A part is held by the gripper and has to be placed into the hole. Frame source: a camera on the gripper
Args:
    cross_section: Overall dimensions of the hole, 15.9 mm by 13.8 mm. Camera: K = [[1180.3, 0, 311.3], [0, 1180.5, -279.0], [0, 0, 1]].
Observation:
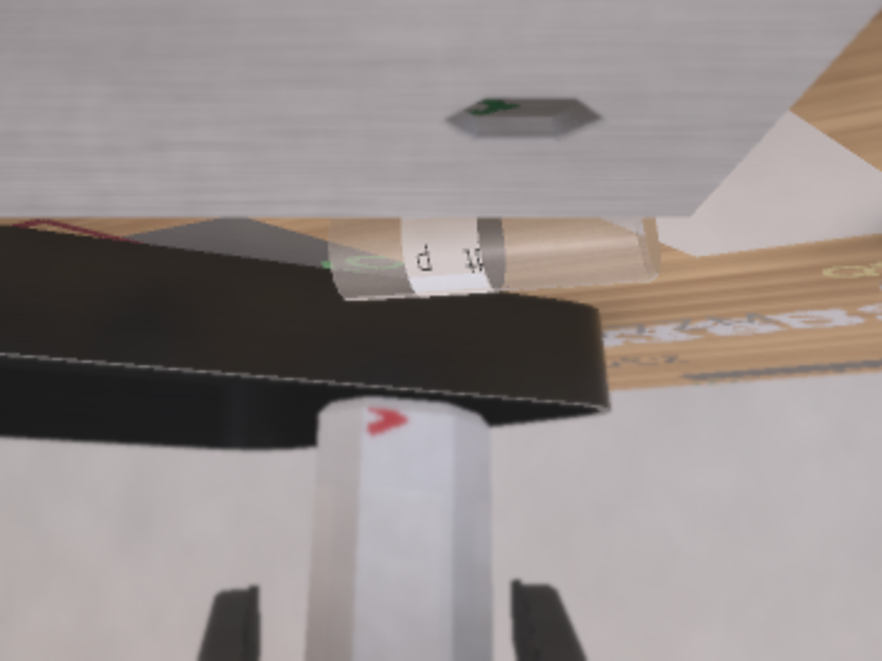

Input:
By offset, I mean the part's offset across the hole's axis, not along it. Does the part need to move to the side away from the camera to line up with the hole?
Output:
Yes
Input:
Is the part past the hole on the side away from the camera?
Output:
No
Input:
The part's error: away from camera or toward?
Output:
Toward the camera.
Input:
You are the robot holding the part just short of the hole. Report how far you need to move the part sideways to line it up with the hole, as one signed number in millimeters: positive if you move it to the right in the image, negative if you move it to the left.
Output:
+12.0 mm
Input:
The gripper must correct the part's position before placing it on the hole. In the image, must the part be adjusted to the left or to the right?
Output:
To the right
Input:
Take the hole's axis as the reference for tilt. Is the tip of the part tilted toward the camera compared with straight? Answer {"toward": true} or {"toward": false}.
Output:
{"toward": false}
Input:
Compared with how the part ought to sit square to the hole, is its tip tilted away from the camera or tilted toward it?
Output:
Away from the camera
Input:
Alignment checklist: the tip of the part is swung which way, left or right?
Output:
right
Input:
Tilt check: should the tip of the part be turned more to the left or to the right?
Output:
left
